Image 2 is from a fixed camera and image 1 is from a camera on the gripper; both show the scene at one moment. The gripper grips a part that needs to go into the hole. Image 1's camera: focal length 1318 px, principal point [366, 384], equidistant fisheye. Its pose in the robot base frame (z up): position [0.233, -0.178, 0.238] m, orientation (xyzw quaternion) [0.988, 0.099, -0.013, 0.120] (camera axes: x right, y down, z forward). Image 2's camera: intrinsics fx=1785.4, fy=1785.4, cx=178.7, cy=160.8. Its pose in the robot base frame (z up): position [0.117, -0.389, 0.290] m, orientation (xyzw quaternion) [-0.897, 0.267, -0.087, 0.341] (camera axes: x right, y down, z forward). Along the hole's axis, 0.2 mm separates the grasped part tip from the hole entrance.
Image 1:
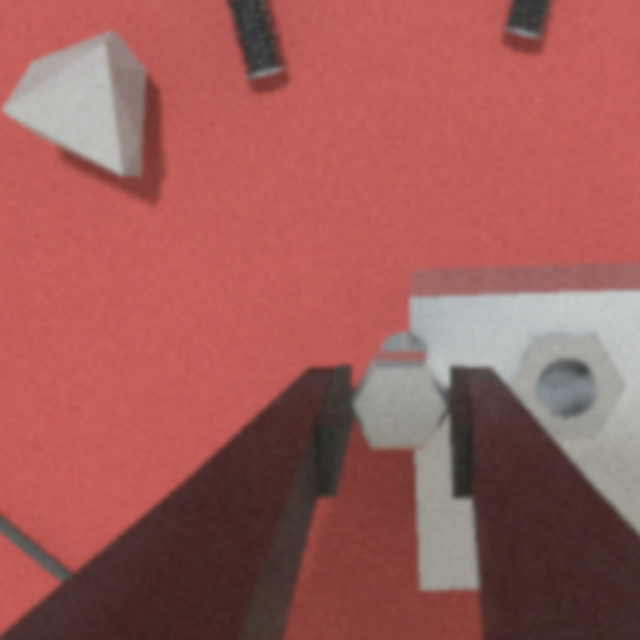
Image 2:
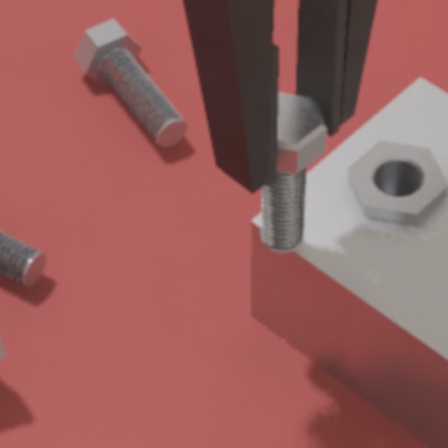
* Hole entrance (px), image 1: [567, 388]
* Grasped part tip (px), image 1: [404, 355]
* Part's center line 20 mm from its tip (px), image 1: [401, 384]
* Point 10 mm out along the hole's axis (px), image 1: [573, 403]
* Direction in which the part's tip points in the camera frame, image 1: [0.05, -0.24, 0.97]
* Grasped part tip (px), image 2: [282, 237]
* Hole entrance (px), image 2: [398, 176]
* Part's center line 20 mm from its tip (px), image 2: [284, 165]
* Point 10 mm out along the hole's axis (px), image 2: [401, 141]
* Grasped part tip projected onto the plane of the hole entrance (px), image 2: [282, 237]
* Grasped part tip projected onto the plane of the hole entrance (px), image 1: [404, 354]
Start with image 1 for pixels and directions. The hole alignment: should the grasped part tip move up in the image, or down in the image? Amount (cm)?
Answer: 0.51 cm down
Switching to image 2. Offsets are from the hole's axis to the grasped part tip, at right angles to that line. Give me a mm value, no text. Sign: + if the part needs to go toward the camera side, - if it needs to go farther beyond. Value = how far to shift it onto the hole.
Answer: -16.6
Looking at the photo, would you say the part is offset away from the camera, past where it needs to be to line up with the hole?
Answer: No
